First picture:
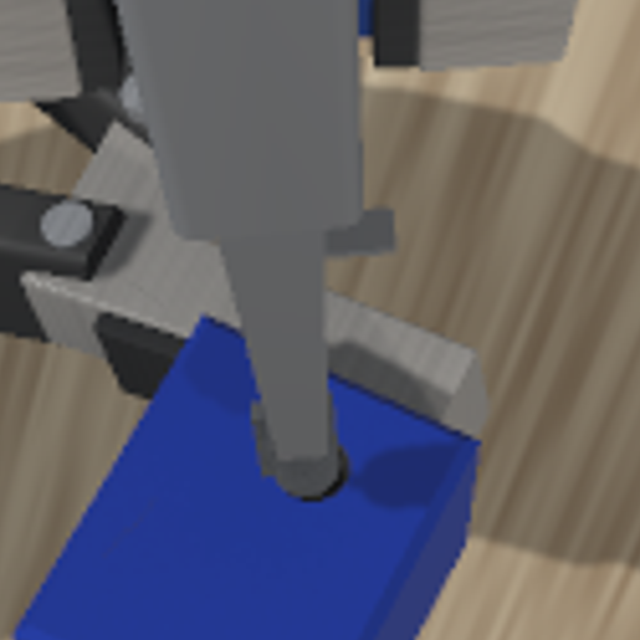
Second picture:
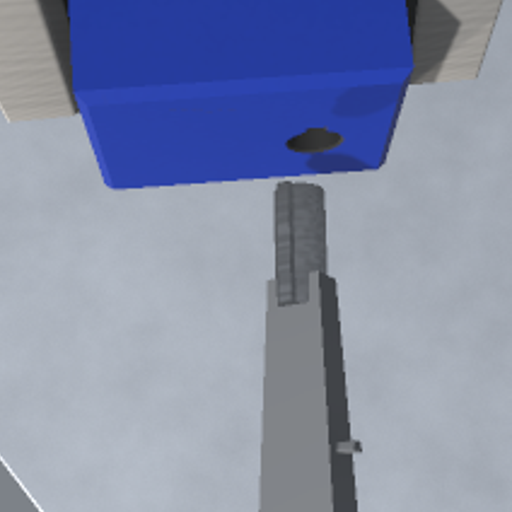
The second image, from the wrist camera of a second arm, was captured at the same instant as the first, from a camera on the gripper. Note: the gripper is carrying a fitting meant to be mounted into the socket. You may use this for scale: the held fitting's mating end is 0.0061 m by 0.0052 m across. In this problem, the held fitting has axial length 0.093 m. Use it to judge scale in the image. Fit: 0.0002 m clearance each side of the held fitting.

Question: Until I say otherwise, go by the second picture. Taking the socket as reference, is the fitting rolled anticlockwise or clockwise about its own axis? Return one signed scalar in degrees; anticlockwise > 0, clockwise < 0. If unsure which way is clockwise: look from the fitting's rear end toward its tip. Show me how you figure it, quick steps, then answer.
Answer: Across its tip, its midline runs from (277, 195) to (321, 186)
Matched to the socket, that would run from (273, 191) to (324, 190)
So it's rolled about 32° anticlockwise
Answer: +32
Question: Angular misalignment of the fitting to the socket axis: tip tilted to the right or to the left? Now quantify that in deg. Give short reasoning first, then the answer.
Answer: Tip at (299, 191)
30 mm back along its center line: (307, 487)
If it were straight, that would be at (328, 486)
The difference has a component of 20.8 px to the left
At about 10.45 px/mm, that's 20.8 / 10.45 = 2.0 mm
Its rear end leans asin(2.0 / 30) = 4° that way, so its tip points to the right
Answer: 4 degrees right
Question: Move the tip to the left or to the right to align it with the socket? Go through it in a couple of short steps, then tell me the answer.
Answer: Tip at (299, 191), socket at (314, 142)
Gap along the axis ≈ 5.0 mm
Pushed straight in, it lands at (294, 145)
Its miss has a component of 20.4 px to the left
Scale that way ≈ 9.71 px/mm
Offset = 20.4 / 9.71 = 2.1 mm
Answer: right
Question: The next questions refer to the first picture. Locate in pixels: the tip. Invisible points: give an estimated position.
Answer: (305, 465)
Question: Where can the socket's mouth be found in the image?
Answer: (312, 466)
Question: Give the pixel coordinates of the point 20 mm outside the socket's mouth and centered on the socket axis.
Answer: (311, 357)
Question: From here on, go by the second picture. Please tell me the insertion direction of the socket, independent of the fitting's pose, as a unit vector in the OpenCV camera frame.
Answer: [-0.09, -0.96, 0.26]
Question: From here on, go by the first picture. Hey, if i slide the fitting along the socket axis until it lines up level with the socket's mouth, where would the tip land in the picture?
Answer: (306, 490)
